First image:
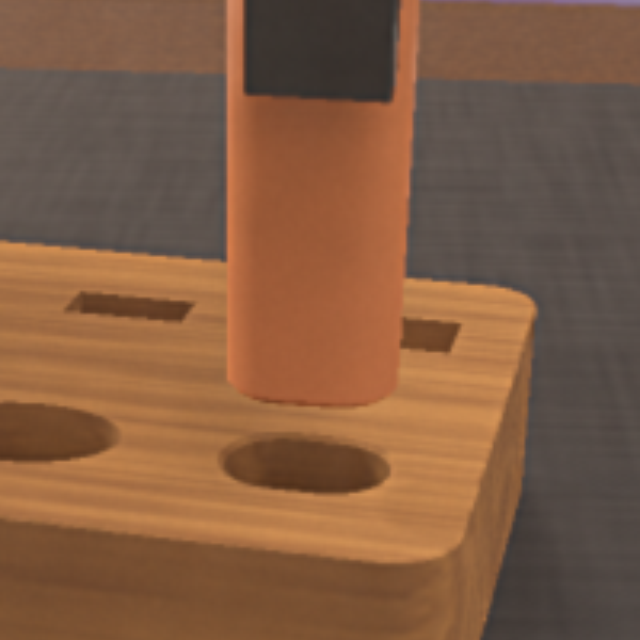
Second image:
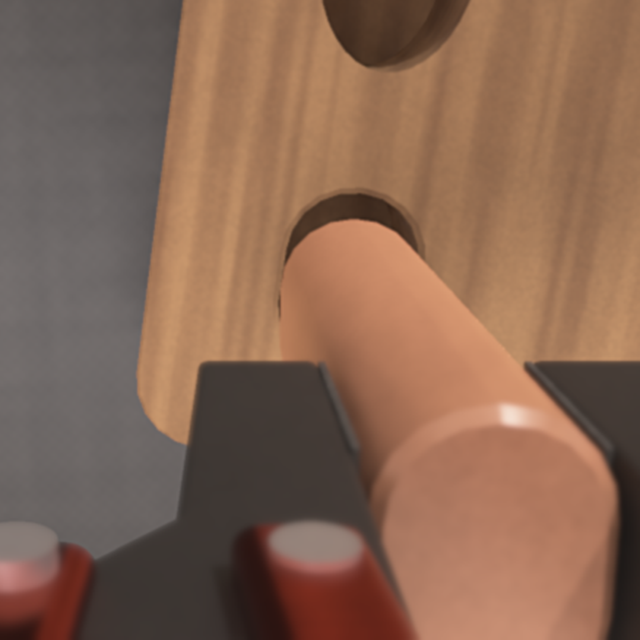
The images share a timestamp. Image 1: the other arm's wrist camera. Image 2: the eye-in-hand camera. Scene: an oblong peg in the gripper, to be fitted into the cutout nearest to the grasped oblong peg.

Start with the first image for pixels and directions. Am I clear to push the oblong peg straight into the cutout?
No. Turn the oblong peg 7.1 degrees clockwise, as seen from its rear end. Move the oblong peg 0.7 mm to the left and 1.5 mm further from the camera. Then slide it straight in.
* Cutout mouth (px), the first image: [306, 462]
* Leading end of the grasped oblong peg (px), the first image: [312, 385]
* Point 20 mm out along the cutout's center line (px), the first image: [307, 324]
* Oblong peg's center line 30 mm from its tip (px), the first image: [318, 159]
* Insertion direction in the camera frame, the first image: [-0.02, 0.84, 0.54]
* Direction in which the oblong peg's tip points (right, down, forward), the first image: [-0.04, 0.85, 0.53]
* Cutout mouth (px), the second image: [348, 284]
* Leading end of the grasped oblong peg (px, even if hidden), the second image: [349, 314]
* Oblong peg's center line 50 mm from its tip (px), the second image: [441, 482]
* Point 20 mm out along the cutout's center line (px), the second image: [371, 324]
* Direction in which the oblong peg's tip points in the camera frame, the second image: [0.00, -0.21, 0.98]
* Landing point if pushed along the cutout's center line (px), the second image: [337, 290]
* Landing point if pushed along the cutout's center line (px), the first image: [311, 466]
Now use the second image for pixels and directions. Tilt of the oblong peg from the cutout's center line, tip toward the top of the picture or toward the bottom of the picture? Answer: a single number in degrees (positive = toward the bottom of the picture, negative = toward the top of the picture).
-1.0
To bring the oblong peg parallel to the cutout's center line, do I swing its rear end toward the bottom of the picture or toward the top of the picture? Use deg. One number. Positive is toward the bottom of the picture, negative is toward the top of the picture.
-1.0
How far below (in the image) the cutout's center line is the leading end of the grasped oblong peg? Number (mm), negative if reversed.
+0.8
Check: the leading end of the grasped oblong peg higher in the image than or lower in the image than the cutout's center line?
Lower
